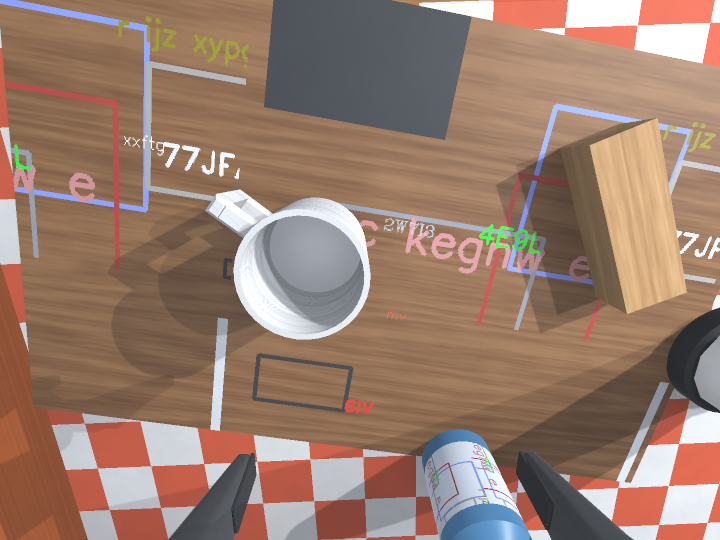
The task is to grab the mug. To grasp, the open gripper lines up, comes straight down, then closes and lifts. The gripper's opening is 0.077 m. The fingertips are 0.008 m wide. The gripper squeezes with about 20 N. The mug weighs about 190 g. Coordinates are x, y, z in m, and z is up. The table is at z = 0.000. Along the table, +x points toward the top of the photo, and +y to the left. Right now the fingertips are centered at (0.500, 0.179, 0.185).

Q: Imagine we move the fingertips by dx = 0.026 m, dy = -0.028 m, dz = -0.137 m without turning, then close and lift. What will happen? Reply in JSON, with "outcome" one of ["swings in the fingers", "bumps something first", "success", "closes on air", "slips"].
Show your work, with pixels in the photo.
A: Open fingertips: (352, 261) and (472, 261)
Their height above the table: 0.048 m
Way in: clear.
The fingers overlap it by 0.030 m from their tips.
Width at the pads: 0.003 m
Once gripped, the pads press on it head-on.
Weight: about 190 g
Center of mass: (304, 253), 0.041 m horizontally from the middle of where it's gripped
The pads can hold that.
Answer: {"outcome": "success"}

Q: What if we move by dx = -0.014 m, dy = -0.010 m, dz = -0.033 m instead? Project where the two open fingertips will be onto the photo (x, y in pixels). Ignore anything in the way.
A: (307, 426) and (502, 425)

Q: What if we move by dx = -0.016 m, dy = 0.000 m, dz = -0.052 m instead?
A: (289, 400) and (462, 400)

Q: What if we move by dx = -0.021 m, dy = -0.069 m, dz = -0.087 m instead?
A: (427, 367) and (568, 366)

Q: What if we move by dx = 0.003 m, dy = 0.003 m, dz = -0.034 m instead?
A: (270, 385) and (471, 385)

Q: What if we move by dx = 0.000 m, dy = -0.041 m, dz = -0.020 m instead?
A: (388, 417) and (607, 415)

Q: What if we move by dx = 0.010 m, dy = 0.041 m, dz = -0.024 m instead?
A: (151, 386) and (373, 386)

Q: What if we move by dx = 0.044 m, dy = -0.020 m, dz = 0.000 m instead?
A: (318, 325) and (610, 325)
